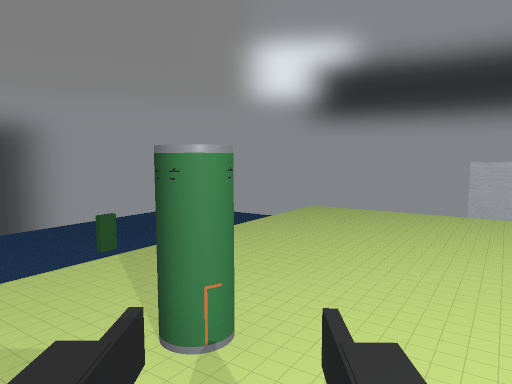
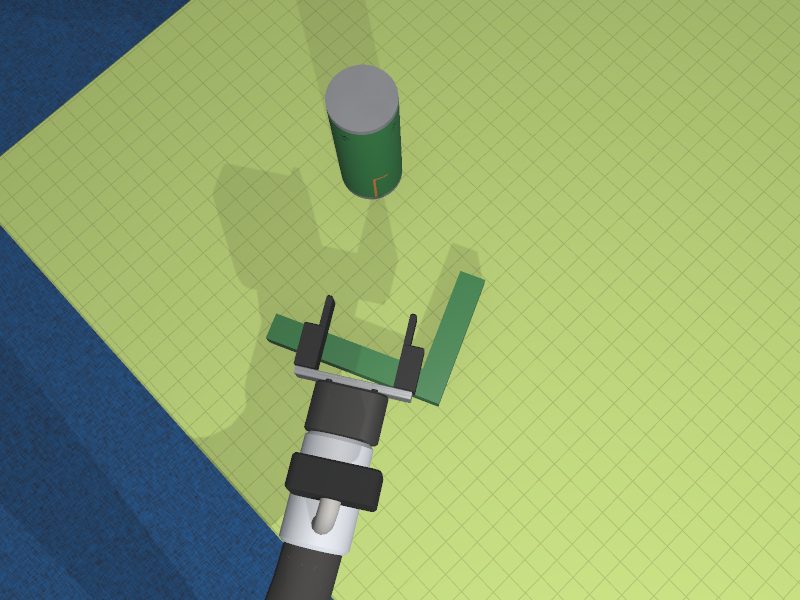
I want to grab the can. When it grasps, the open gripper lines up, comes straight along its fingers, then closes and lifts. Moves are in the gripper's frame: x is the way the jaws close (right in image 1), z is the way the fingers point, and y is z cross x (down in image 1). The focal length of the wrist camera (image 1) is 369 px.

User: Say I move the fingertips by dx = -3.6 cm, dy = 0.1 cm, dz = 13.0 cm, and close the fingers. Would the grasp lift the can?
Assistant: Yes.
